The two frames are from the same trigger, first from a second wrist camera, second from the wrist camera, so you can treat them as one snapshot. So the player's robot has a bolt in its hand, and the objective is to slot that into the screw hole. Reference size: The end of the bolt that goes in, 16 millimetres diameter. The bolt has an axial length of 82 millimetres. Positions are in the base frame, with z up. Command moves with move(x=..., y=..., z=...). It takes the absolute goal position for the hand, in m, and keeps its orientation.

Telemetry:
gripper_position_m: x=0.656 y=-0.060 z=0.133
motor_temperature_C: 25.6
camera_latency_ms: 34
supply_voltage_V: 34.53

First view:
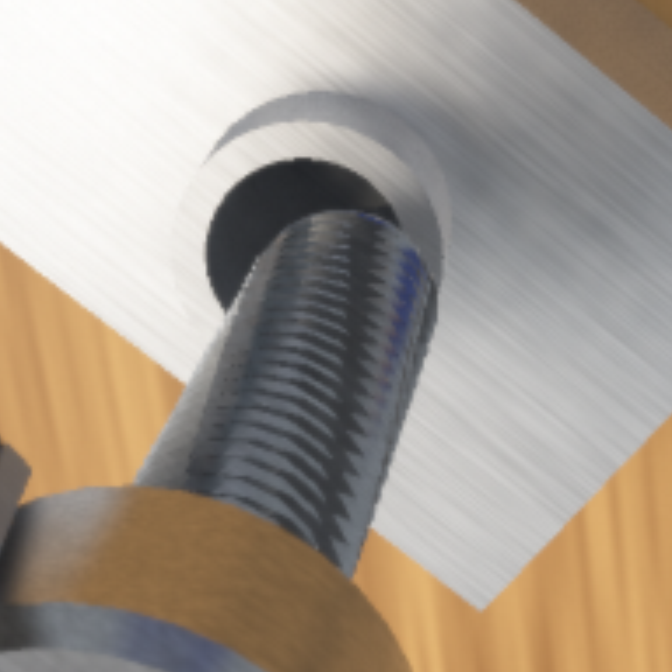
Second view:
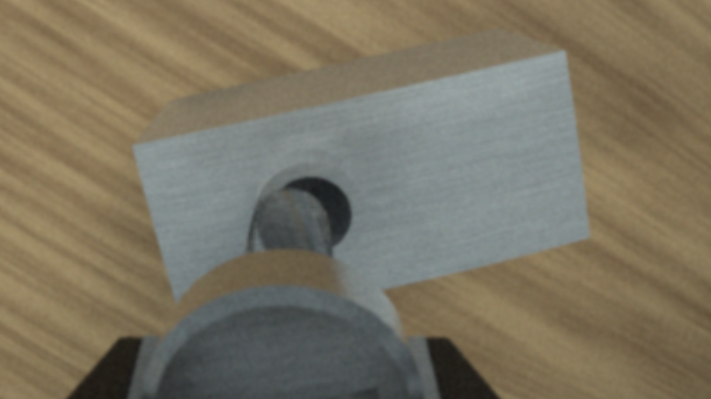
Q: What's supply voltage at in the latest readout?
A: 34.53 V
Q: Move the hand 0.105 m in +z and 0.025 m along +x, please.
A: move(x=0.681, y=-0.060, z=0.238)
